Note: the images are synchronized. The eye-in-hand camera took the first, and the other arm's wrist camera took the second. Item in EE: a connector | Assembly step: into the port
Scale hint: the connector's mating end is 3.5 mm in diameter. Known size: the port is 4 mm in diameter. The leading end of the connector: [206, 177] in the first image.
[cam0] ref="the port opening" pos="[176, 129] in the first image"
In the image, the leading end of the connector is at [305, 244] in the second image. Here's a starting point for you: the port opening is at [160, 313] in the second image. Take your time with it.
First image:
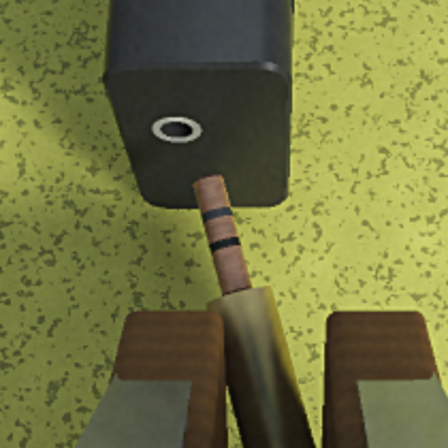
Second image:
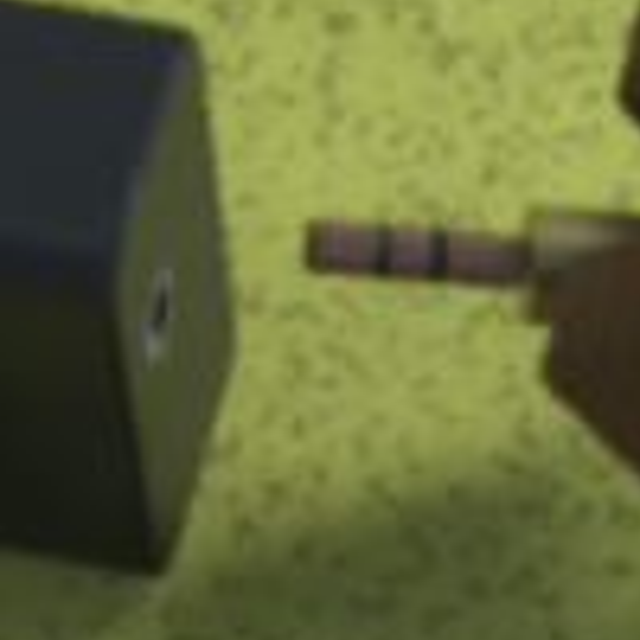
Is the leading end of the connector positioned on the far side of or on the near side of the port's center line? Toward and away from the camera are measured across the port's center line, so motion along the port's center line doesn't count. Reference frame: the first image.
Near side

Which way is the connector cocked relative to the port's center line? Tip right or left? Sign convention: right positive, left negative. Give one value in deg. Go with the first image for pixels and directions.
-16.3

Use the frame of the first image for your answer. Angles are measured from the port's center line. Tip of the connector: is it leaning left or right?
Left.

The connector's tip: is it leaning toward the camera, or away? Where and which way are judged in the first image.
toward

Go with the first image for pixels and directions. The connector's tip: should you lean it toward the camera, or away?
away
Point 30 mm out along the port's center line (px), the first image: [166, 371]
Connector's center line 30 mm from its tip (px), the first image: [276, 438]
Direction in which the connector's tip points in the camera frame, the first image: [-0.26, -0.95, 0.16]
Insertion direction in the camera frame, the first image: [0.00, -0.93, 0.37]
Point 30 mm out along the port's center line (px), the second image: [627, 400]
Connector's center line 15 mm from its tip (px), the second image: [541, 264]
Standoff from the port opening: 0.9 cm
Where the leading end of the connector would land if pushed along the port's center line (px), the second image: [171, 220]
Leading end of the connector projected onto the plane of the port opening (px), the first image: [208, 111]

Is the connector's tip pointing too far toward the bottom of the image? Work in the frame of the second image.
Yes

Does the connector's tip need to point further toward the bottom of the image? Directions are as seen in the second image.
No
